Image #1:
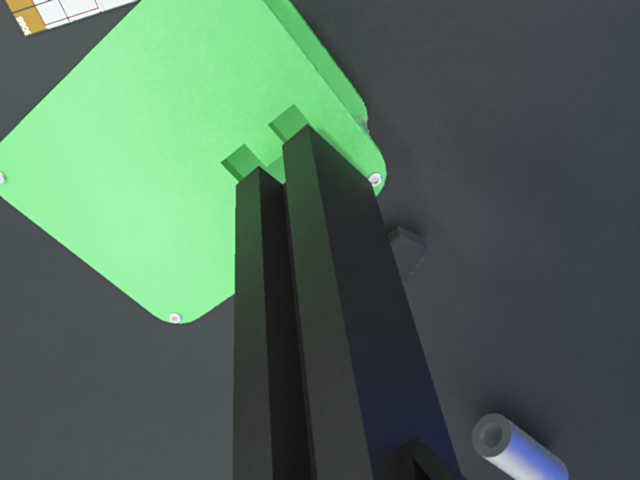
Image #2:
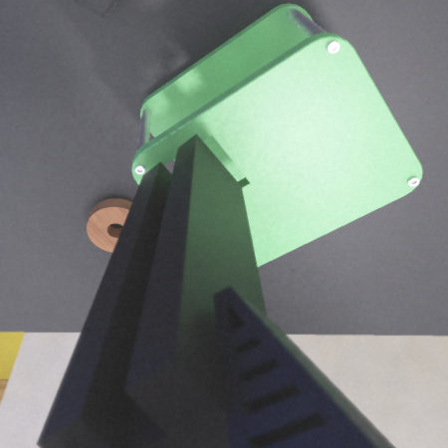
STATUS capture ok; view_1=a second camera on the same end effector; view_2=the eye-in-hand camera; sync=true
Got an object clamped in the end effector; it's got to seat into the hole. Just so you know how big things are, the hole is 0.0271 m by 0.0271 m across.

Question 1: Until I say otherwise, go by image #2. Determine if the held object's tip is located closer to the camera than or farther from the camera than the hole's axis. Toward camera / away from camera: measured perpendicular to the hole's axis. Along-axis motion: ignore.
Closer

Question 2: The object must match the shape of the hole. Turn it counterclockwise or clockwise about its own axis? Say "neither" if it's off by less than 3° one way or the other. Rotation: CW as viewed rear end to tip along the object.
Clockwise

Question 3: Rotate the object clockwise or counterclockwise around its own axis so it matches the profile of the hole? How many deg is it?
Clockwise, 4°

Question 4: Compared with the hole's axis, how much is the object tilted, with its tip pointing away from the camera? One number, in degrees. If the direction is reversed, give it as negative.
13

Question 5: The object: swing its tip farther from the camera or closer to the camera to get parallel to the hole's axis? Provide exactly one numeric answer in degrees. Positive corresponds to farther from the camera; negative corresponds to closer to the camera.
-13

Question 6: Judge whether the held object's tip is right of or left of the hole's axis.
Left

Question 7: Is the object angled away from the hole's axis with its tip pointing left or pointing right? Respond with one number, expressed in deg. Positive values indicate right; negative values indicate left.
3

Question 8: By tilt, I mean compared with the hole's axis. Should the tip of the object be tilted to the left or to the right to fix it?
The tip should be tilted to the left.

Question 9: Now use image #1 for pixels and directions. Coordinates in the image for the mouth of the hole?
(287, 169)

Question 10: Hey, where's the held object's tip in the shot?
(304, 183)

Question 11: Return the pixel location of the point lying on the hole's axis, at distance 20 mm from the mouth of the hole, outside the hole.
(285, 202)

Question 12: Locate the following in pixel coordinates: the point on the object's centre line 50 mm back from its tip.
(326, 330)

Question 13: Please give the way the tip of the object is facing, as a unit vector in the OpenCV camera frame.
[-0.12, -0.70, 0.71]

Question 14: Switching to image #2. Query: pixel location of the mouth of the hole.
(203, 177)

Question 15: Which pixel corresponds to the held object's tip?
(191, 180)

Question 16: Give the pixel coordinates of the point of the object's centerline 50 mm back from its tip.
(185, 252)

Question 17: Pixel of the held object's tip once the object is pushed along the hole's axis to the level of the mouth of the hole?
(191, 172)

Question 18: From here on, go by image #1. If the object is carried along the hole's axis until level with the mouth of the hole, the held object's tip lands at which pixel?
(304, 175)

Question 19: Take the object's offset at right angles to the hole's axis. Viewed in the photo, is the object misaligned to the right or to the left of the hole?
Right

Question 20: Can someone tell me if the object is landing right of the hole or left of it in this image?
It's landing right of it.
